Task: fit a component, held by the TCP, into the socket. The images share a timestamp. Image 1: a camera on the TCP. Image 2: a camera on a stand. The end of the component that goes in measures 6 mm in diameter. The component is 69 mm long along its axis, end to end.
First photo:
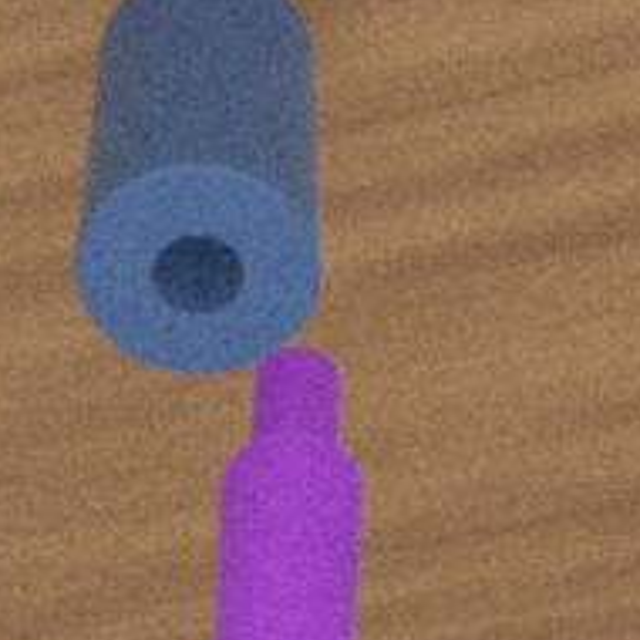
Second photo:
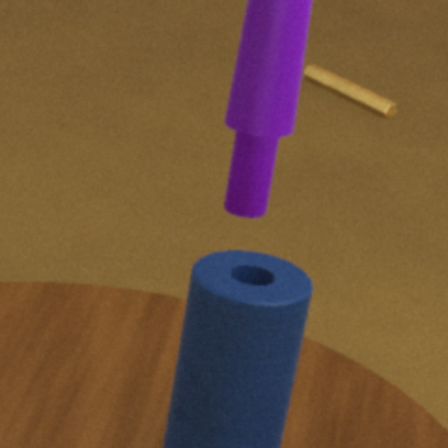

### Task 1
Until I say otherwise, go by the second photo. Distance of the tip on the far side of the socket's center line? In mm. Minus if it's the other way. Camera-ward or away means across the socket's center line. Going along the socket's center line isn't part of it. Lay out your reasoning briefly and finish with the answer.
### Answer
The second photo: tip at x=244, y=210, socket at x=252, y=275
The first photo: tip at x=298, y=380, socket at x=197, y=275
Let g be the gap along the axis, d the offset away from the second photo's camera, and s the offset to the right in the second photo
s ≈ -2.8 mm
In the second photo it looks 8.8 mm out along the axis: 0.91 g + 0.42 d = 8.8
In the first photo it looks 7.2 mm across the axis (right is positive): -0.94 d - 0.35 s = 7.2
Solving: g = 12.7 mm, d = -6.6 mm
Answer: -6.6
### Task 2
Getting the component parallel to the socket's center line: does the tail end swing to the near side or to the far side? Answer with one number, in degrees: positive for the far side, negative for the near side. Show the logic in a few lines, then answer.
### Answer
If it were straight, the component would be seen about 68° from end-on
It's seen about 70° from end-on
Its tail end leans 70 - 68 = 2° to the far side, so its tip points to the near side
Answer: -2
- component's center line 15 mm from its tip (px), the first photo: x=290, y=515
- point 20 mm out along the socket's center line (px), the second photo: x=276, y=148
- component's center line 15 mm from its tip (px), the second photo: x=261, y=107
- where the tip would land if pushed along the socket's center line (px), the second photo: x=230, y=291
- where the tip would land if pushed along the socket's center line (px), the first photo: x=296, y=282
